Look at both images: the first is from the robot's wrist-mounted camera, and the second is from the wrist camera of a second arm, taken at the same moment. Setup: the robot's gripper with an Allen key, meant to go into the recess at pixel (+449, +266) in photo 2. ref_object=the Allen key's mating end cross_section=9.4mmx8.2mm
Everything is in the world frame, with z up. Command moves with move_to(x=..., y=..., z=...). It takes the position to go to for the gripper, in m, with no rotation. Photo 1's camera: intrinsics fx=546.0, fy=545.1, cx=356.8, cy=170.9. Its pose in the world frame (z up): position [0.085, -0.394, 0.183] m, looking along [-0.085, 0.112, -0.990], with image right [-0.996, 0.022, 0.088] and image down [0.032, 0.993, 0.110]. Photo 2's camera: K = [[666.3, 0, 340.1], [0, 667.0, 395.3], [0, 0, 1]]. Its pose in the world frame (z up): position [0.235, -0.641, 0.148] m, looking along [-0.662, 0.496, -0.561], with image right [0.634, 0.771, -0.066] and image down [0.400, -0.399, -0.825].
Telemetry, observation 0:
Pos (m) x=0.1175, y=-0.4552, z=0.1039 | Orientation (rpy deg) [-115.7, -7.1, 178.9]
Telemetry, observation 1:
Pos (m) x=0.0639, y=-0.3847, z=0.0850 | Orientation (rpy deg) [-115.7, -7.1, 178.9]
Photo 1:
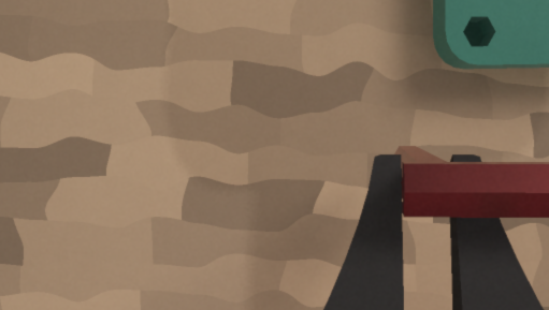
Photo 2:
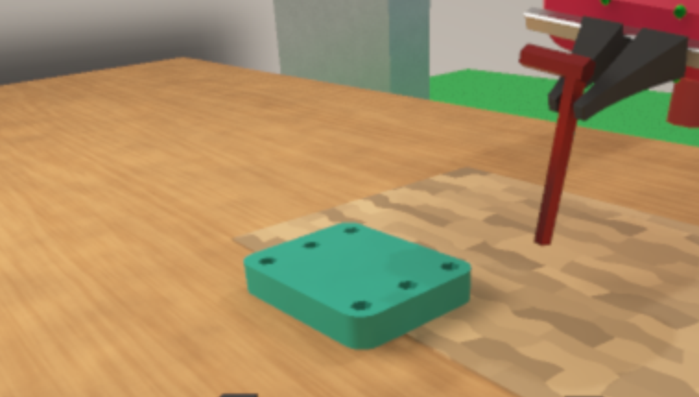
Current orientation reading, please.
[-115.7, -7.1, 178.9]
